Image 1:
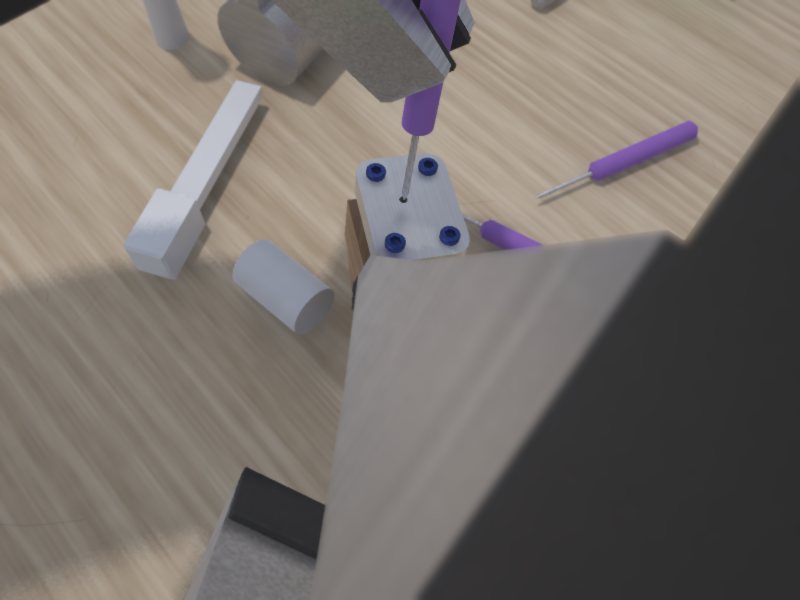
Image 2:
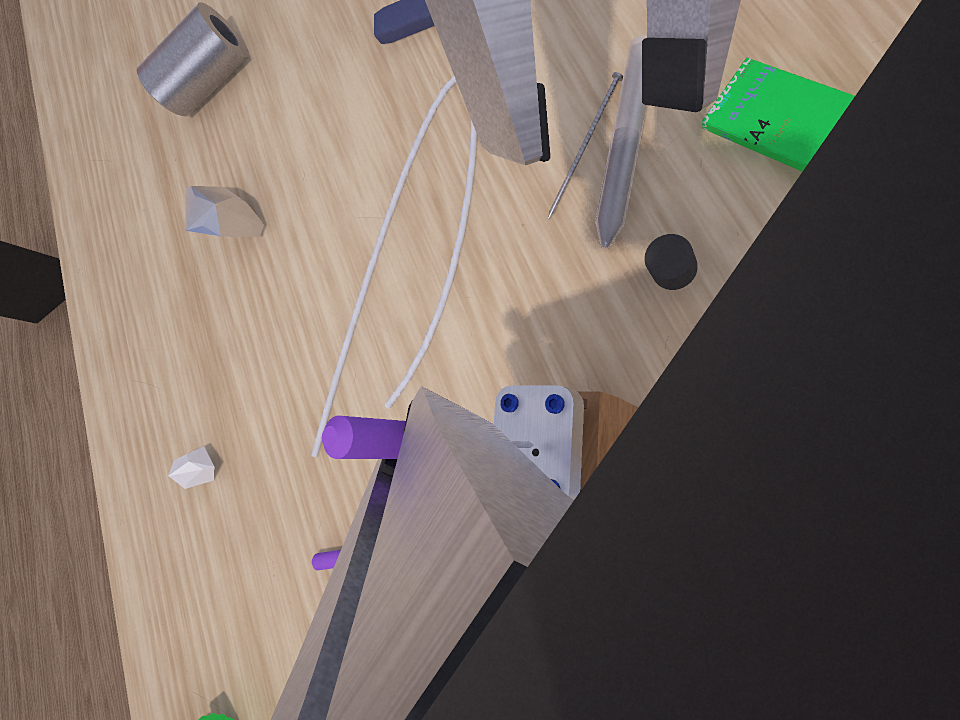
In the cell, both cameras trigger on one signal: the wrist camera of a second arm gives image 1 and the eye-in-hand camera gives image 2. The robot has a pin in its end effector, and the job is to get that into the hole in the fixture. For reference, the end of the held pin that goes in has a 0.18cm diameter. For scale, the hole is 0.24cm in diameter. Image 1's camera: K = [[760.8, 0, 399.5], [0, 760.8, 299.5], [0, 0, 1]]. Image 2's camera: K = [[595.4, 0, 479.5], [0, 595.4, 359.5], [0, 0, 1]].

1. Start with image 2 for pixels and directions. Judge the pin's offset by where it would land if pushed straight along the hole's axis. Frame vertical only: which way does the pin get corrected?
Toward the bottom
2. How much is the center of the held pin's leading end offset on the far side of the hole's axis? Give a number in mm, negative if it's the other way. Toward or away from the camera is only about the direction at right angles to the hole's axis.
-1
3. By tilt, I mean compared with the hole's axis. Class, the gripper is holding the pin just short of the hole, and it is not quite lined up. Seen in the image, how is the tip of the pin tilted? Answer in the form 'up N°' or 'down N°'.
up 2°
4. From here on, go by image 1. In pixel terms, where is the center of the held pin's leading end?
(403, 199)
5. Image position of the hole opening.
(403, 199)
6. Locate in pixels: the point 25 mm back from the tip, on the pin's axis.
(416, 133)
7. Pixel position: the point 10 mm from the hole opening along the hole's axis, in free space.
(407, 176)
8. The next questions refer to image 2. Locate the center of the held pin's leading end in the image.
(533, 445)
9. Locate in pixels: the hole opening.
(535, 452)
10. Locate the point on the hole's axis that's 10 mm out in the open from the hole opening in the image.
(518, 451)
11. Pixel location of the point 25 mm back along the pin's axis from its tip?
(486, 443)
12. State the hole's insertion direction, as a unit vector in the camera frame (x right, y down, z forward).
[0.54, 0.17, 0.82]
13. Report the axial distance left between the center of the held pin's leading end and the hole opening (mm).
3
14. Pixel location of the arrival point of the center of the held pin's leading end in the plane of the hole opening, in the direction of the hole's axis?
(537, 445)
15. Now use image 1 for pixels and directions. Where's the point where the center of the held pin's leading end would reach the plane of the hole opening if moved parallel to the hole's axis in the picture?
(402, 205)
